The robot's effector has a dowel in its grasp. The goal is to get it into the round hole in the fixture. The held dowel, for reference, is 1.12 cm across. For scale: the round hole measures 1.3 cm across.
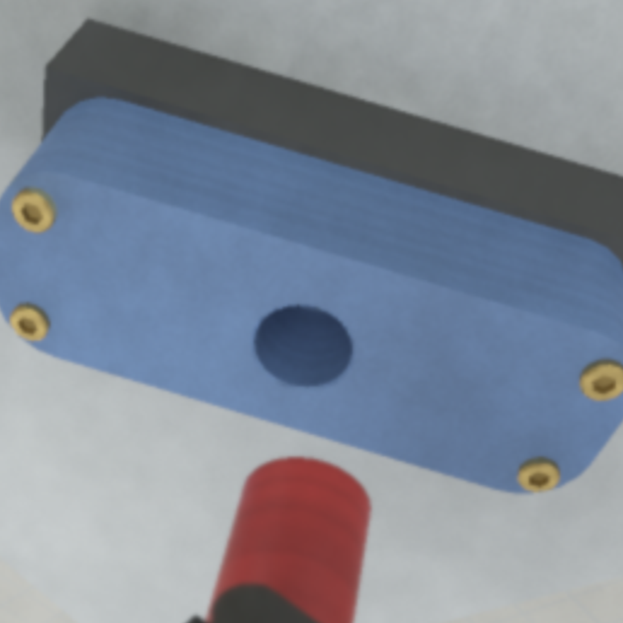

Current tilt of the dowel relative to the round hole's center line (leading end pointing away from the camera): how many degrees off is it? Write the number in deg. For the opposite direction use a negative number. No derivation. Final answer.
-2
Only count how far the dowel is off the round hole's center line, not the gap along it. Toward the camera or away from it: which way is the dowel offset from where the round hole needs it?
Toward
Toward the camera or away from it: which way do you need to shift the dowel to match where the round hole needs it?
Away
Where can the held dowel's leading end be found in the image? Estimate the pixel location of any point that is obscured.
x=307, y=494
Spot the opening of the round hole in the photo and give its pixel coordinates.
x=302, y=349
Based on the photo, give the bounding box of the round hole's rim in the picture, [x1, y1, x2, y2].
[253, 306, 351, 388]
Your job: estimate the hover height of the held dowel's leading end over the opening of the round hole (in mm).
41.4
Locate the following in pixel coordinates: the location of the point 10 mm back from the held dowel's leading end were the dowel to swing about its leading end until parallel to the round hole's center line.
x=288, y=582
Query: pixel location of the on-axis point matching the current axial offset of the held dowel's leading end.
x=236, y=594
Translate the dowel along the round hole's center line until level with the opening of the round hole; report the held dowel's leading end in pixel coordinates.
x=362, y=245
